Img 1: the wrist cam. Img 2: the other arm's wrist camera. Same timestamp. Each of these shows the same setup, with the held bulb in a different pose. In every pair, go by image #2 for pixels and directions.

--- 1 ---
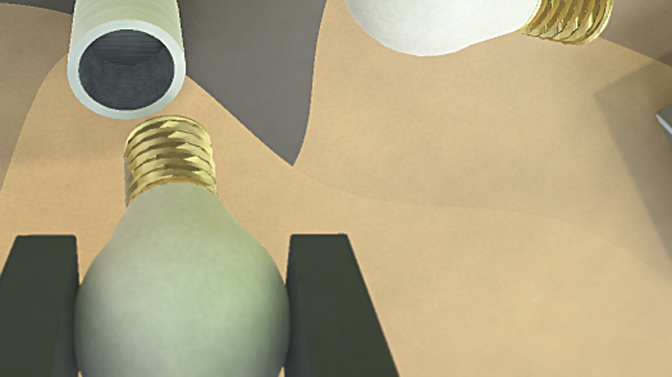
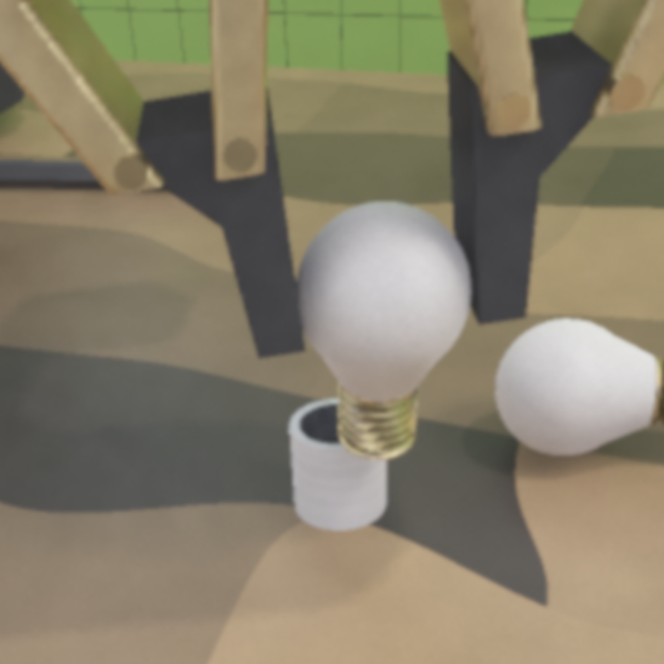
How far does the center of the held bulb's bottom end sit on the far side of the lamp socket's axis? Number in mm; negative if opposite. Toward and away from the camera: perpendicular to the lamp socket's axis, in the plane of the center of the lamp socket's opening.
-11

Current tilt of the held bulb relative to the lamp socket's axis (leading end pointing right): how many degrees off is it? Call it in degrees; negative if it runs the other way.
-2.0

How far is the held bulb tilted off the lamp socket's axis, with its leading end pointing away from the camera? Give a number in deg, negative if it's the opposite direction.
9.9

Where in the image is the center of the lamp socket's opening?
[337, 423]

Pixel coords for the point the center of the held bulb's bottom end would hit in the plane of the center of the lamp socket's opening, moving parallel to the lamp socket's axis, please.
[376, 453]

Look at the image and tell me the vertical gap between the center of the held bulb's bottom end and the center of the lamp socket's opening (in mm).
4 mm

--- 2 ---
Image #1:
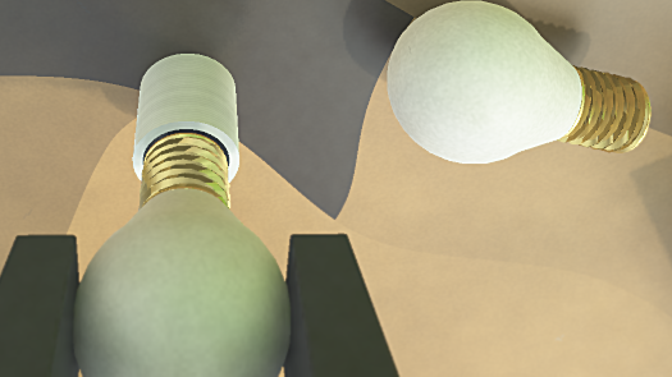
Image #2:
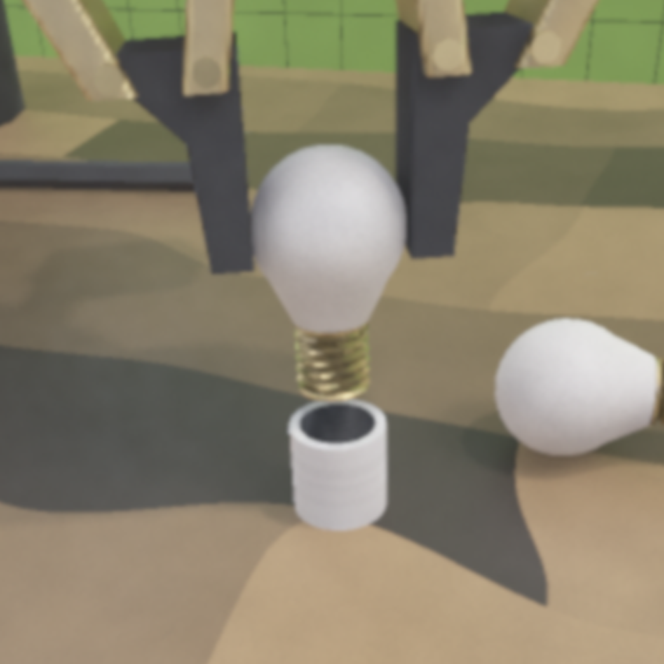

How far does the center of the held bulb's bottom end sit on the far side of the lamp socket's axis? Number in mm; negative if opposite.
4

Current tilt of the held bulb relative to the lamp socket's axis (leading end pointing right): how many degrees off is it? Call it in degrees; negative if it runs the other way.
0.0

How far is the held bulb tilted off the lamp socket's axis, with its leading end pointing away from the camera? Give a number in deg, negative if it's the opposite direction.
-5.8

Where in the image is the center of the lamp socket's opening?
[337, 423]

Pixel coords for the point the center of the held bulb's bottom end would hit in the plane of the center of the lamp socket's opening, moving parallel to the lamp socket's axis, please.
[334, 411]

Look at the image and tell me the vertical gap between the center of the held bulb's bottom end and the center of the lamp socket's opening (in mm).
5 mm

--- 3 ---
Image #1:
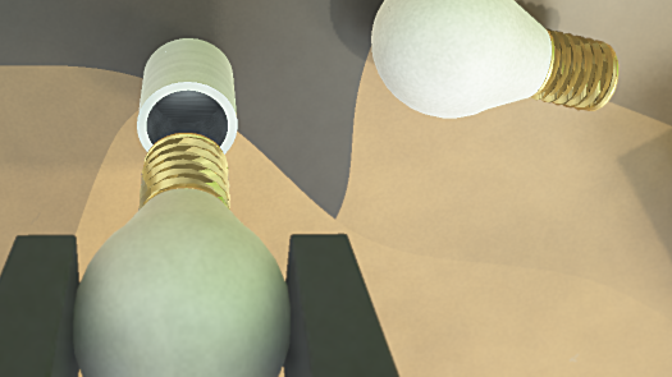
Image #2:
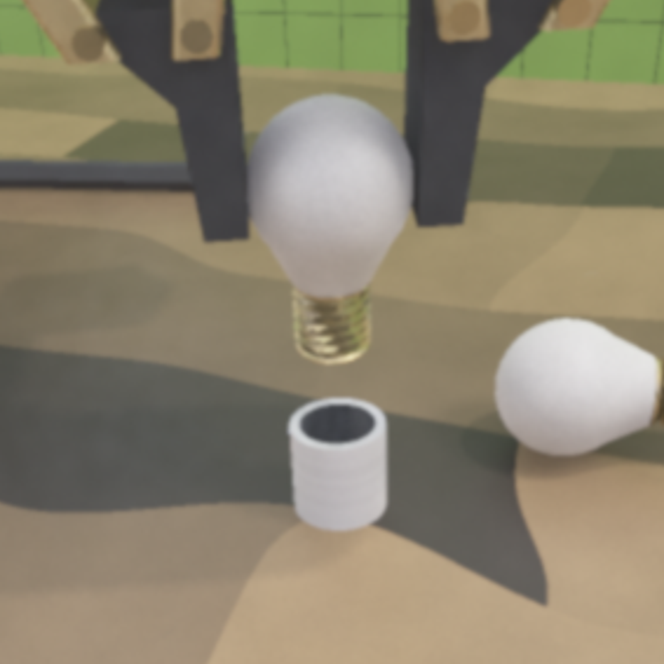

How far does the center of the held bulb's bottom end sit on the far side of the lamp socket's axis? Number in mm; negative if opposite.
2

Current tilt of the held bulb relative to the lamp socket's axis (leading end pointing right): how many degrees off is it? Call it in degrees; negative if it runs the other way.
-0.6

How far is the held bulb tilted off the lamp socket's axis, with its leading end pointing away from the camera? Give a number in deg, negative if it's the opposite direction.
5.2

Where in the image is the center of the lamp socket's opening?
[337, 423]

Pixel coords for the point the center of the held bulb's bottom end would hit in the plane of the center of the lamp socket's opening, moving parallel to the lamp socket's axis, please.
[335, 417]

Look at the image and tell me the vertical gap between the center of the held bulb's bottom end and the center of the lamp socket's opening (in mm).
16 mm

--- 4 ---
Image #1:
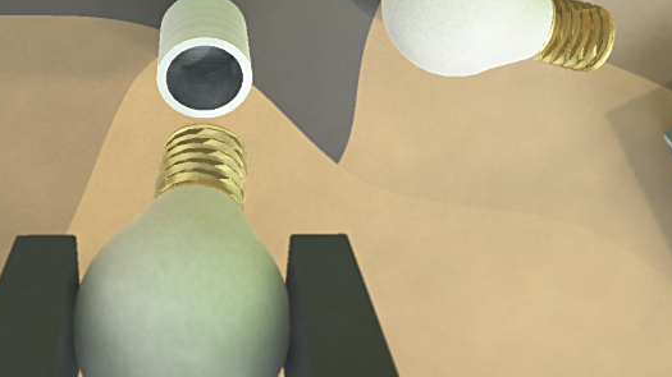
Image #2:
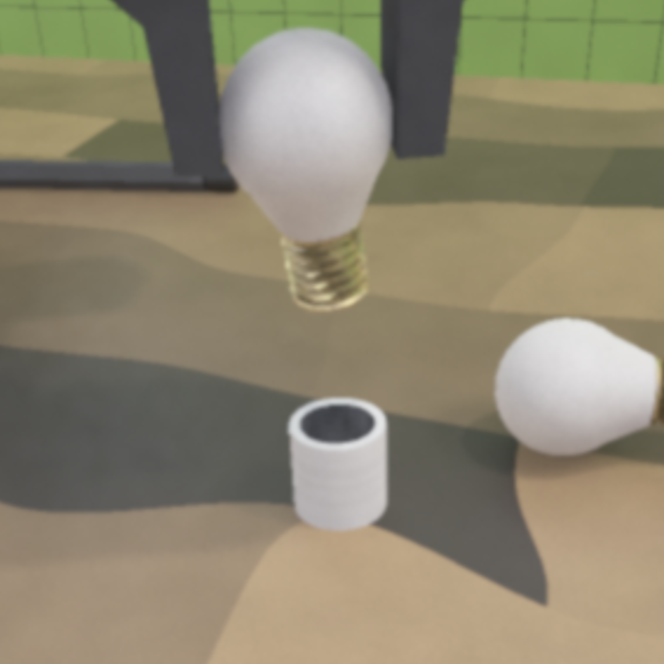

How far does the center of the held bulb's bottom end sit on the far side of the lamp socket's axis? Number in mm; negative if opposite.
2

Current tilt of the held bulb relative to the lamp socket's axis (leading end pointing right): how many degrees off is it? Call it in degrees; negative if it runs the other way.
5.7

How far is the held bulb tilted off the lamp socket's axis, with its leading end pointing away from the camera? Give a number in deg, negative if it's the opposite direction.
5.9

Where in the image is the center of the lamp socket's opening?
[337, 423]

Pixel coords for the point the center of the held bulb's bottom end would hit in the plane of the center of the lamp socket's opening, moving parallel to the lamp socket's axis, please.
[335, 416]

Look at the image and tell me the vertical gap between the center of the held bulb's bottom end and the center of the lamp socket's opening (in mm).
26 mm
